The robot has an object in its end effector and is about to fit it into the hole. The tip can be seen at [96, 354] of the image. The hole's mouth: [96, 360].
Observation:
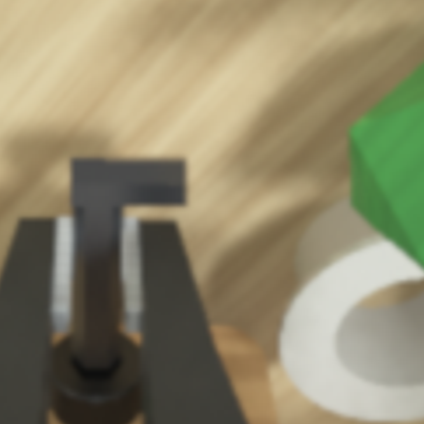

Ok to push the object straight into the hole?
Yes. It's lined up and straight, so push it straight in.
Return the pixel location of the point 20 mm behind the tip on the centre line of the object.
[97, 271]
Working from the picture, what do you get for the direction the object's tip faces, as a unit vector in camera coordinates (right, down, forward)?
[-0.01, 0.83, 0.56]
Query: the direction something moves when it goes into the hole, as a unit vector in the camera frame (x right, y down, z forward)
[-0.01, 0.83, 0.56]
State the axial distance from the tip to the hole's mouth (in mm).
1.6
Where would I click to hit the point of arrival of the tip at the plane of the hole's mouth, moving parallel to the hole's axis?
[96, 360]
